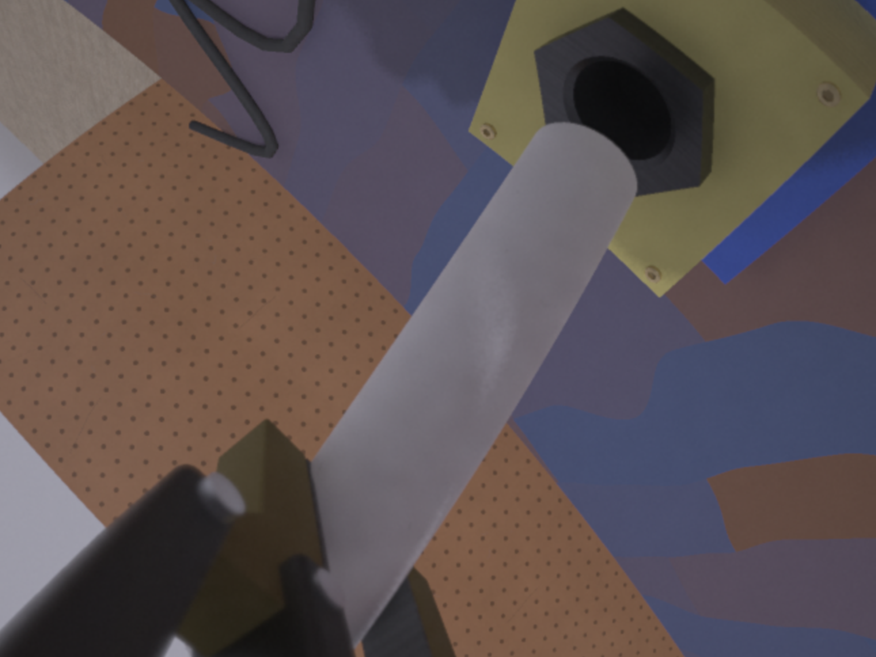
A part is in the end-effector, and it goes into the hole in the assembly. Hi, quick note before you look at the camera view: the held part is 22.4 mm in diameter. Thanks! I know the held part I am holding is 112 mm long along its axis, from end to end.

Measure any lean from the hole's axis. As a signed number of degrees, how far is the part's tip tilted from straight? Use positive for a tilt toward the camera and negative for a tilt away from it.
+4°

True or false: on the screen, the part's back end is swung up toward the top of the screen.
False

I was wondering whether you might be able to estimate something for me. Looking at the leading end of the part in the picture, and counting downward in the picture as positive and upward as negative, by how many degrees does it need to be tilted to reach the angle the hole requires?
+11°

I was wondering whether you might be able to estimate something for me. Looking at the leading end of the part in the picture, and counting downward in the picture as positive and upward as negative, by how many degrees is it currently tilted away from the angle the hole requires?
-11°

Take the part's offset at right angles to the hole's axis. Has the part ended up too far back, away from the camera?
Yes

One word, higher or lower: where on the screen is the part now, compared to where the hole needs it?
lower

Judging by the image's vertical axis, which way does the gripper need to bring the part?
Up

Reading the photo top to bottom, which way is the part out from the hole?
Toward the bottom
